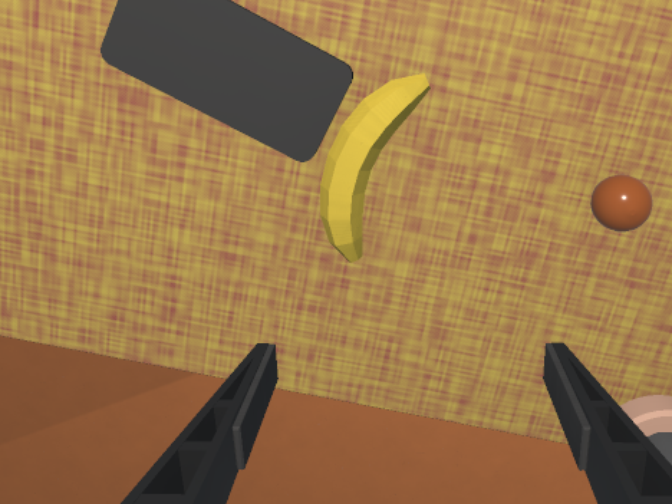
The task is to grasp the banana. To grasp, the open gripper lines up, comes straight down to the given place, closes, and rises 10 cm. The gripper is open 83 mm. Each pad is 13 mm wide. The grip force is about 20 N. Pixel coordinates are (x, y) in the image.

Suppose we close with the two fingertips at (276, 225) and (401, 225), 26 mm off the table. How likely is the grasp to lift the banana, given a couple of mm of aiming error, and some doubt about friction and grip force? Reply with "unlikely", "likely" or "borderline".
borderline
